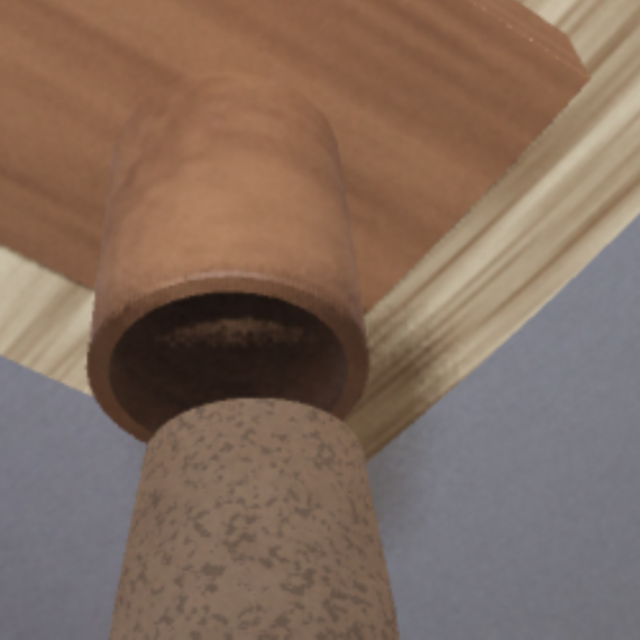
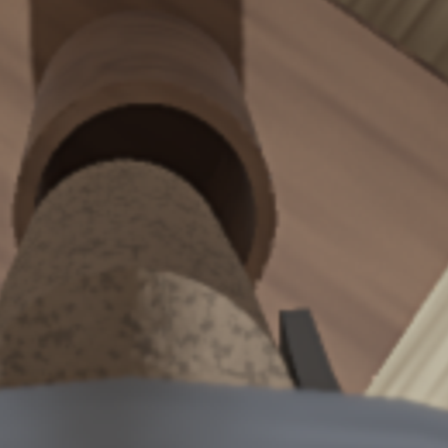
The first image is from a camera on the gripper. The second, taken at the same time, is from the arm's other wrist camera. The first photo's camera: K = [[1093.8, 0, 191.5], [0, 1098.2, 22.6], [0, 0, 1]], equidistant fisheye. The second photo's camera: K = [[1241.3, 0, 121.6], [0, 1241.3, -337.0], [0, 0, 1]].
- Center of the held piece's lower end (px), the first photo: (254, 466)
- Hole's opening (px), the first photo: (228, 377)
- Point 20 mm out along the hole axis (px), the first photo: (229, 527)
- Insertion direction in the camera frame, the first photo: [0.02, -0.49, 0.87]
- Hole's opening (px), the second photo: (144, 215)
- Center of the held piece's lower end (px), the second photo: (123, 267)
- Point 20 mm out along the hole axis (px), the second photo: (148, 292)
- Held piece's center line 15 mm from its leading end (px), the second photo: (126, 329)
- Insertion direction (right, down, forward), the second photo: [0.00, 0.06, 1.00]
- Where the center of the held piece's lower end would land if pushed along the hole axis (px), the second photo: (123, 220)
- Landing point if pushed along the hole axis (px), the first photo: (251, 373)

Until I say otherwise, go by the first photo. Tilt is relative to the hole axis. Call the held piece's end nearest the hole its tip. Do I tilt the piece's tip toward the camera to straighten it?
No.

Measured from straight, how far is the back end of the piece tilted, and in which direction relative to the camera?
1.9°, away from the camera

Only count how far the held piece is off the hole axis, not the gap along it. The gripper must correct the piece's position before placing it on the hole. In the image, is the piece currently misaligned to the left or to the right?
To the right

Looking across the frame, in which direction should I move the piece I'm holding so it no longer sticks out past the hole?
To the left.

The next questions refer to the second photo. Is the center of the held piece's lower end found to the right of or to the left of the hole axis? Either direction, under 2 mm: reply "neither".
Left

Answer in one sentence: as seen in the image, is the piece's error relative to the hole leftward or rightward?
Its error is leftward.
